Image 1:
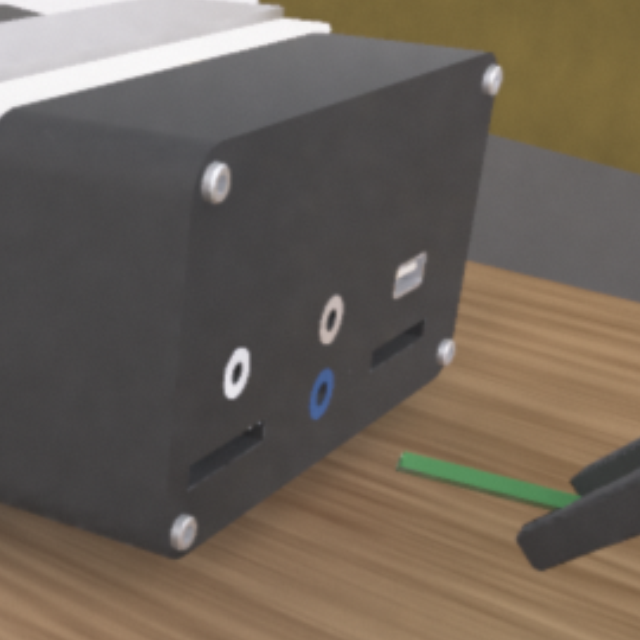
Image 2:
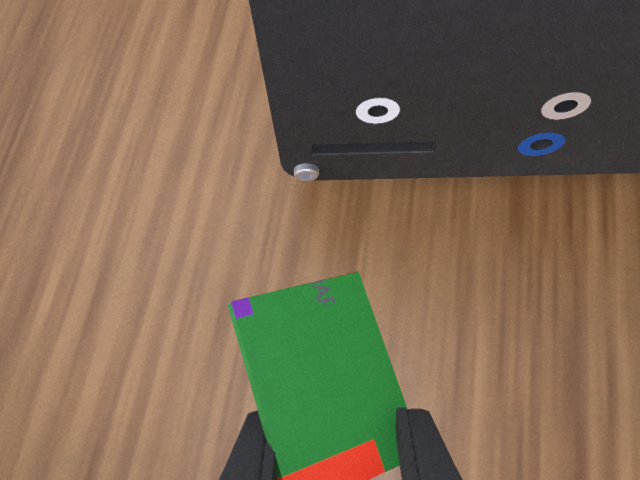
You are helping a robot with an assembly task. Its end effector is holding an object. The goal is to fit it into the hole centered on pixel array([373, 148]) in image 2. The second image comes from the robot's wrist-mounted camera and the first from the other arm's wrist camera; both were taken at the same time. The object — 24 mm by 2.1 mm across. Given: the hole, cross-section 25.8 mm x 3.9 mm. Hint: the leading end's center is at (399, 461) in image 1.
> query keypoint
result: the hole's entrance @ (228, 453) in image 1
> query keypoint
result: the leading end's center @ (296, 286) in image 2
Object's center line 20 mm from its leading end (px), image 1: (544, 498)
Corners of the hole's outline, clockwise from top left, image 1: (190, 467), (266, 419), (263, 440), (188, 489)
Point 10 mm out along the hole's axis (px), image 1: (284, 469)
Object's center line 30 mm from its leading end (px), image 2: (355, 469)
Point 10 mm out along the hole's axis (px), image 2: (375, 191)
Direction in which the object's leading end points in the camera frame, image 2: [-0.31, -0.92, 0.25]
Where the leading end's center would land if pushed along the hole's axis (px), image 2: (297, 115)
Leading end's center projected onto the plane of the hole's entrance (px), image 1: (189, 405)

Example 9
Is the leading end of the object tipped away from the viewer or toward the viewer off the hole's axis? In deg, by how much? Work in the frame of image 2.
Toward, 7 degrees

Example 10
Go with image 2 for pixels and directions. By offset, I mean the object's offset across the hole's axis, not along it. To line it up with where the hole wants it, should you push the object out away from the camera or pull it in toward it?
Push out

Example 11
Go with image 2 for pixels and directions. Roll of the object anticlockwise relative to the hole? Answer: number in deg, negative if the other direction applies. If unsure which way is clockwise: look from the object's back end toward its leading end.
-25

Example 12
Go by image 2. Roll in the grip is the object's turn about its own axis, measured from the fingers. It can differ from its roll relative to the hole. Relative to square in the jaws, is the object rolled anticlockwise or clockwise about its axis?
Clockwise

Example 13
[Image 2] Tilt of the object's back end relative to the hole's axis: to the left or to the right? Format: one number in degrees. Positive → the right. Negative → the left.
+18

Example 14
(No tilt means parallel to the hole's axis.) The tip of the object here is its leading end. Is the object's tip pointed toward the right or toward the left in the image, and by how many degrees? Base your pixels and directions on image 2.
Toward the left, 18°
